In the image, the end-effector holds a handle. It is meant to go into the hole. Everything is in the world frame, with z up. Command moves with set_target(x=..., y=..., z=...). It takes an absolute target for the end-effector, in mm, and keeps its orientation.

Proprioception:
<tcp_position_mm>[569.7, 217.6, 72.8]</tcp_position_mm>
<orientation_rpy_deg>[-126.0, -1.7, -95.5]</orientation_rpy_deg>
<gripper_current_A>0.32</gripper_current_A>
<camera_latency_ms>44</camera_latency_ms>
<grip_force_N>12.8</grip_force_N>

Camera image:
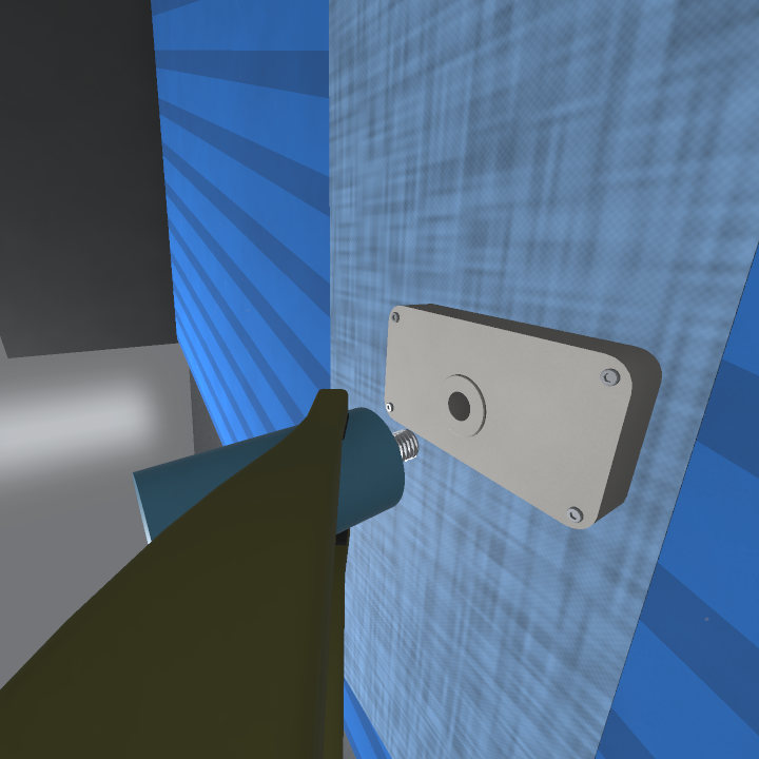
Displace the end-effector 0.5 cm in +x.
set_target(x=574.7, y=217.6, z=72.8)

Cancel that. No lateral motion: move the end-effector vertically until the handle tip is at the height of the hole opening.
set_target(x=569.7, y=217.6, z=45.6)
